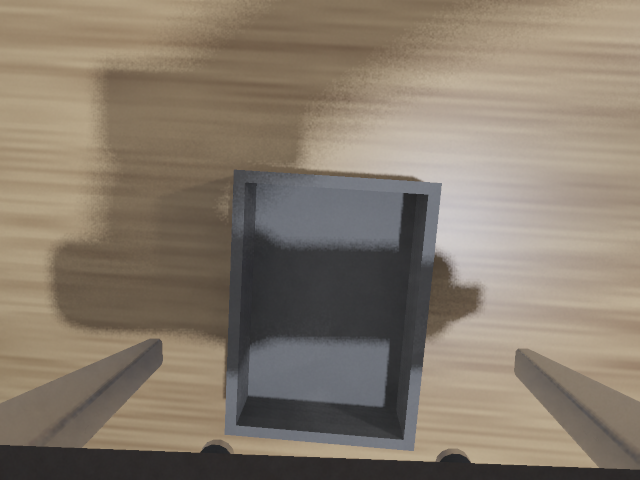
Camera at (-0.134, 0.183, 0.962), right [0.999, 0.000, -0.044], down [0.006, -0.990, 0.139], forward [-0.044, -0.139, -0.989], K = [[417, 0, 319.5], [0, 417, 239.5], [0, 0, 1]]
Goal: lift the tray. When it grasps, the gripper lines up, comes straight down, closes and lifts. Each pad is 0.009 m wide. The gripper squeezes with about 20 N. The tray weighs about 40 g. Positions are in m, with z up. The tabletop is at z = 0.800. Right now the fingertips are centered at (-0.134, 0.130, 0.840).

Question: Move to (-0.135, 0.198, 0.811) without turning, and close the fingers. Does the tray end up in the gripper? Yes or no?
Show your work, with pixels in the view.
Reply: Open fingertips: (183, 137) and (489, 139)
Their height above the table: 0.011 m
Way in: clear.
Between the pads: nothing. They close 0.007 m to the side of it.
Answer: No

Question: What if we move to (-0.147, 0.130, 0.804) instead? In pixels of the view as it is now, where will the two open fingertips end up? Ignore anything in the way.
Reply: (167, 314) and (442, 321)

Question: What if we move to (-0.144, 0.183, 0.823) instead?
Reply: (146, 180) and (473, 184)

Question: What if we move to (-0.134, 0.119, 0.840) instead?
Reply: (164, 384) and (511, 396)
